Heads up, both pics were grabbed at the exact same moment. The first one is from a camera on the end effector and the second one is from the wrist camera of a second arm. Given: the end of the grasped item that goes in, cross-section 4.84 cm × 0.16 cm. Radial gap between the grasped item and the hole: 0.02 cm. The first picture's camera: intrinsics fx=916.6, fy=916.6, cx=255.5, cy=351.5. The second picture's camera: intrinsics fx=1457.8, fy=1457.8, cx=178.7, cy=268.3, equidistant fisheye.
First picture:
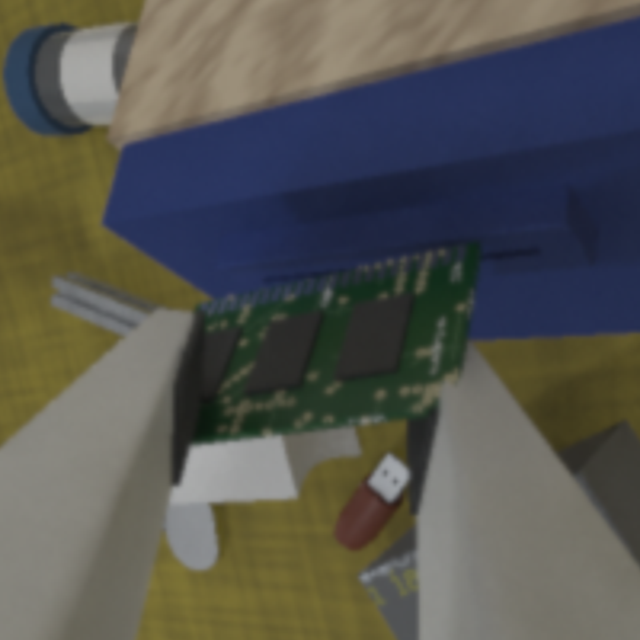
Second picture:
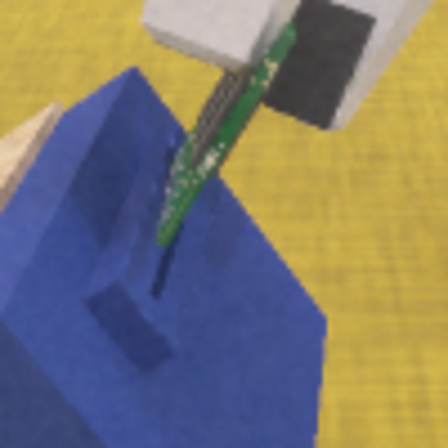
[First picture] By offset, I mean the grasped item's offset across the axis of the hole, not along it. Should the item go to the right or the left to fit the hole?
It should go to the right.

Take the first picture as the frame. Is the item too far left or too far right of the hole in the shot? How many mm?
Left, 9 mm

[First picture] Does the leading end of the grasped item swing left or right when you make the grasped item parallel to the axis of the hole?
Left

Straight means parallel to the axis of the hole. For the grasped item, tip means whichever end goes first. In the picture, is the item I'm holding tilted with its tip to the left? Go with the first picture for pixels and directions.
No

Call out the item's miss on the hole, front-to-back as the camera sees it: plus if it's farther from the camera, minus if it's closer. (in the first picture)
-1 mm

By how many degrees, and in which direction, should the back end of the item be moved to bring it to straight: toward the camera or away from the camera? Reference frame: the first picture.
25°, away from the camera

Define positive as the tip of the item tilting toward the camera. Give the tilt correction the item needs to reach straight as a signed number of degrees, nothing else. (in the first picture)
25

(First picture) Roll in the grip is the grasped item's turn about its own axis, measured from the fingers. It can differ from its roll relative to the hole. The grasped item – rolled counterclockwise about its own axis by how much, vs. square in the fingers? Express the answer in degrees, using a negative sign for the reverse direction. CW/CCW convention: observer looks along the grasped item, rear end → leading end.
30
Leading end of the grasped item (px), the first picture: (328, 278)
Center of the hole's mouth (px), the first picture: (387, 267)
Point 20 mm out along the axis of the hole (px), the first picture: (367, 388)
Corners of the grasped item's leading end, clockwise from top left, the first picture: (199, 302), (475, 241), (479, 249), (204, 309)
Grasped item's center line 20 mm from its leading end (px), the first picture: (297, 369)
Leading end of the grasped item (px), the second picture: (170, 198)
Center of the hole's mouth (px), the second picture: (178, 225)
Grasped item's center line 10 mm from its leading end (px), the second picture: (205, 140)
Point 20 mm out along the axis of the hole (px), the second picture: (287, 156)
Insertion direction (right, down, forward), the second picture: [-0.79, 0.49, 0.35]
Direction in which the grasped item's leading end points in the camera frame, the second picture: [-0.51, 0.81, 0.28]
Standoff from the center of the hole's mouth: 4 mm
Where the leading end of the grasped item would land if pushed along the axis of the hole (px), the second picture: (148, 212)
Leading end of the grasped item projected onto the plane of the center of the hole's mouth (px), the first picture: (332, 254)
